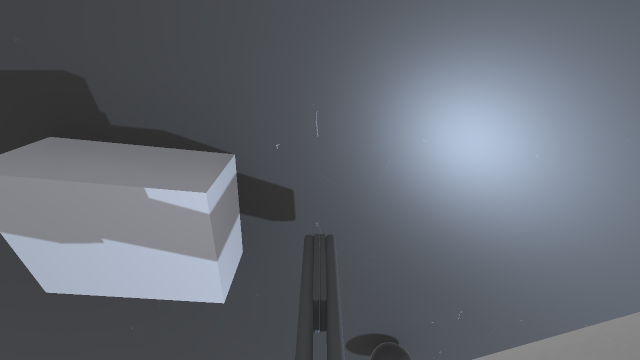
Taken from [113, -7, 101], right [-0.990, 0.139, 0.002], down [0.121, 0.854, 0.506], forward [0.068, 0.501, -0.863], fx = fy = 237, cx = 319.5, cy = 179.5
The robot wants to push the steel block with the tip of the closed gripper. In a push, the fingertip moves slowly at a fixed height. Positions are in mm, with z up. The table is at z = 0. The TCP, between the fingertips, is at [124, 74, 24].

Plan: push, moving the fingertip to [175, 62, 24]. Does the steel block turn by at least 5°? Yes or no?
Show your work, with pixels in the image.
The push goes from [319, 249] to [202, 241].
In the image, it goes mostly left.
The center of mass is at [140, 223]. Projected to the push's height, it's at [128, 235].
The push's line passes through the center of mass.
Pushing left, through the center of mass, slides it with almost no turn.
Answer: No
